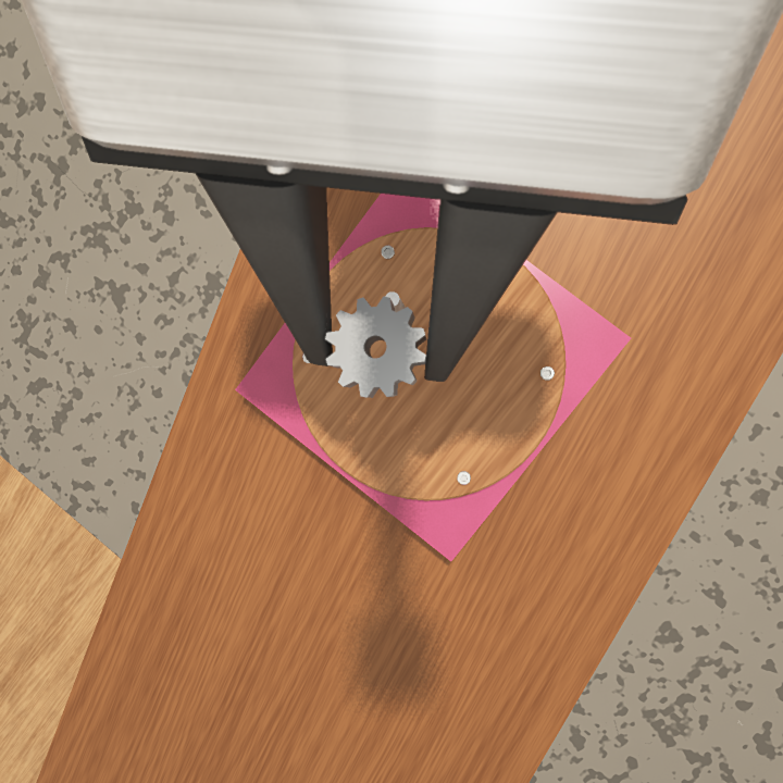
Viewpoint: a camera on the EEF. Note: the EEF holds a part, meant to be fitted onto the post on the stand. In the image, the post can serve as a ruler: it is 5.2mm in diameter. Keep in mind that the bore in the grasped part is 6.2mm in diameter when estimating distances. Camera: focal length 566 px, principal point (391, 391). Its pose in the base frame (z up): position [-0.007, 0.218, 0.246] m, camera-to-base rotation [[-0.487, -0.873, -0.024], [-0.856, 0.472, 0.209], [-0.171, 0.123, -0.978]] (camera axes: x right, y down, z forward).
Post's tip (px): (392, 299)
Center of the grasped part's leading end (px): (380, 350)
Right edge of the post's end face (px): (399, 299)
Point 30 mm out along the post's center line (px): (382, 285)
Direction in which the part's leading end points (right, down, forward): [0.10, 0.01, 1.00]
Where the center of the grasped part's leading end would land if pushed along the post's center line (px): (392, 355)
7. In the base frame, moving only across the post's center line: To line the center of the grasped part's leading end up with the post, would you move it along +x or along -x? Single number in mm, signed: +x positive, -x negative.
17.2
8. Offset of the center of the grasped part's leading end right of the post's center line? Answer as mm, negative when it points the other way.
0.0
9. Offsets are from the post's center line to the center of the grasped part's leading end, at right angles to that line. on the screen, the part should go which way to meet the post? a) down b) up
b
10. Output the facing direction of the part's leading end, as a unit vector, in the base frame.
[-0.08, 0.13, -0.99]
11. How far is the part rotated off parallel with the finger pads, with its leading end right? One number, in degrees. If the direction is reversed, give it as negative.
0
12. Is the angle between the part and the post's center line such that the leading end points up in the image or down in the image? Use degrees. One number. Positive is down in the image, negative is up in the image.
2
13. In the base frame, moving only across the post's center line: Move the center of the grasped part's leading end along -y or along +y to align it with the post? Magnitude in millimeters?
-y, 9.5 mm
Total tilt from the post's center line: 2 degrees
